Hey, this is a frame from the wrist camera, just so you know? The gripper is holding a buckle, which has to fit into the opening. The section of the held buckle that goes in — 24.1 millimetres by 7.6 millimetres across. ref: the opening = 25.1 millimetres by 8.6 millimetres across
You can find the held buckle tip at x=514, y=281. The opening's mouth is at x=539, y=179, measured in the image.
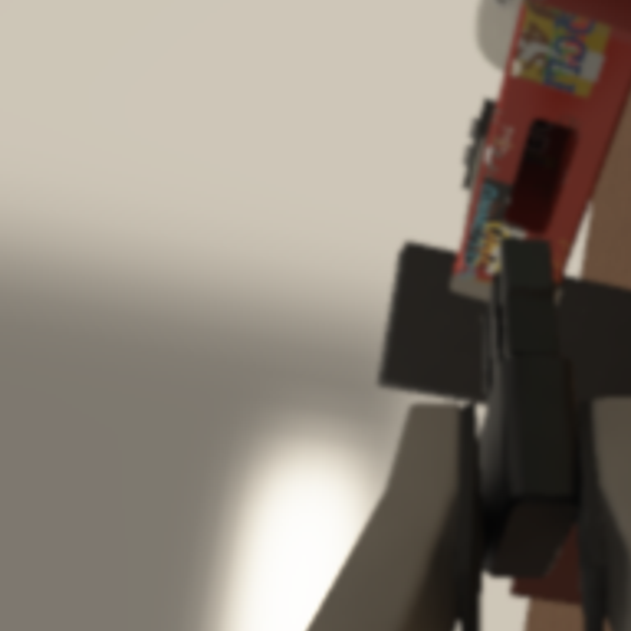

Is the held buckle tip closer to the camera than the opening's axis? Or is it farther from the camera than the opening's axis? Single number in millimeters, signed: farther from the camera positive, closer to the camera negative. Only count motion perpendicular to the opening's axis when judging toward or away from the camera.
-3.5
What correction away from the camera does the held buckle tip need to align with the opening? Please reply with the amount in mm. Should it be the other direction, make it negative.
3.5
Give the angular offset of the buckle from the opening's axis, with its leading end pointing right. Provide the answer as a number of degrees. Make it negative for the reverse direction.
-12.5
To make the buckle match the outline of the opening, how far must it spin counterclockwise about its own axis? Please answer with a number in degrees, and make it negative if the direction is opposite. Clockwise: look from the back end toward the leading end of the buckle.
-3.1
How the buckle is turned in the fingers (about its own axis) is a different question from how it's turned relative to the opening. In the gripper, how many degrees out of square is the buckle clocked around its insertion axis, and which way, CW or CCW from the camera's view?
10.4° CW
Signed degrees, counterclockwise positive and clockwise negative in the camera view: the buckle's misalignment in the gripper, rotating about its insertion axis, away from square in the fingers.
-10.4°
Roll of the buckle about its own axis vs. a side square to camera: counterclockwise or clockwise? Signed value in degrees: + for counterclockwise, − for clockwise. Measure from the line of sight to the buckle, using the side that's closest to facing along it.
-11.2
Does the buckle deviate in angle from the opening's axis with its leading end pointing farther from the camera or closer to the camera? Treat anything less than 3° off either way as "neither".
Closer
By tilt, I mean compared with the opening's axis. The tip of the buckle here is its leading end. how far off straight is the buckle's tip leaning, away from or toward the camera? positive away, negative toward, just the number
-6.7°
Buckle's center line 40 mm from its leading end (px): x=528, y=512
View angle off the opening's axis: 40.6°
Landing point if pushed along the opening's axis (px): x=539, y=163
